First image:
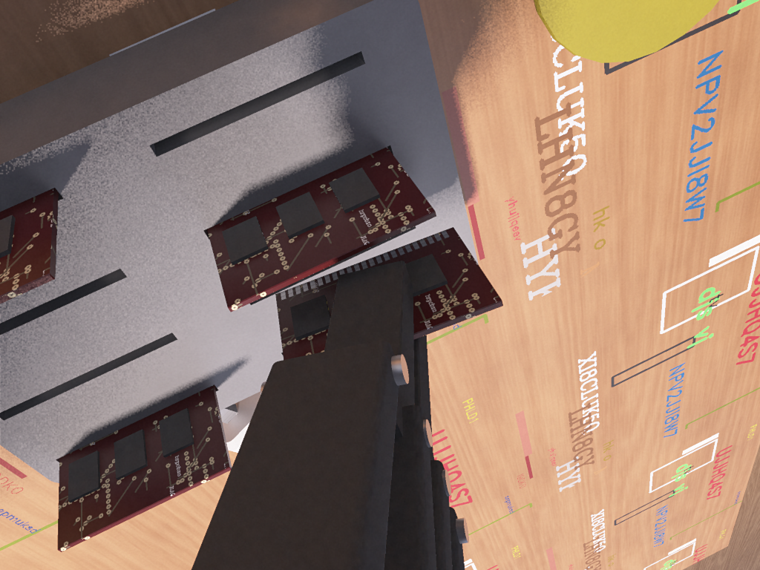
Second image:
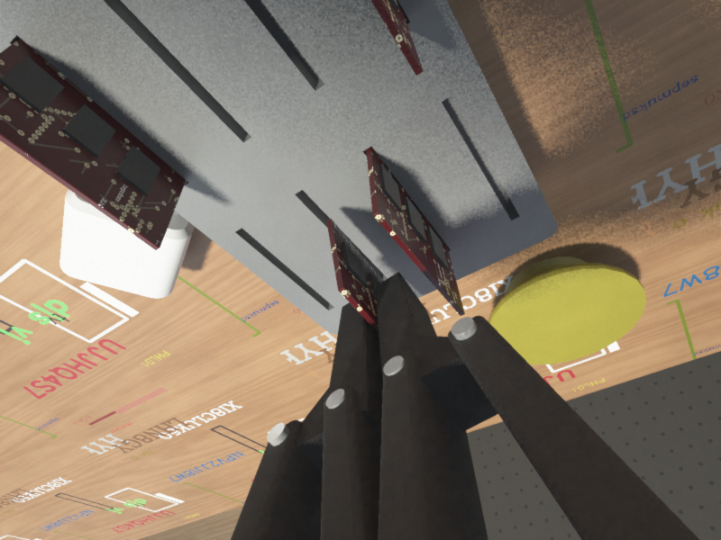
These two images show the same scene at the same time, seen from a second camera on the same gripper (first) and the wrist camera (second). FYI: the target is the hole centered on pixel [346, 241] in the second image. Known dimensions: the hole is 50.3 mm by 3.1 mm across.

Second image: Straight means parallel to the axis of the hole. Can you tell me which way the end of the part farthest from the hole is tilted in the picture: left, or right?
Right
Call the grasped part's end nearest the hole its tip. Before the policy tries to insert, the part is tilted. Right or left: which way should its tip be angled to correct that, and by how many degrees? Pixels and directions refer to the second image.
Right, 6 degrees
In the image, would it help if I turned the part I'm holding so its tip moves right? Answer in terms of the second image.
Yes
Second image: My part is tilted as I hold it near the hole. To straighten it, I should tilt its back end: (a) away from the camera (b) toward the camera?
a
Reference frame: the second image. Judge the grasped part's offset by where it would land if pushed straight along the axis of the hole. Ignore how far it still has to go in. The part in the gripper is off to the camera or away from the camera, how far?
Away from the camera, 4 mm.
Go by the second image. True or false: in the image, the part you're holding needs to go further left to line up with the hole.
True
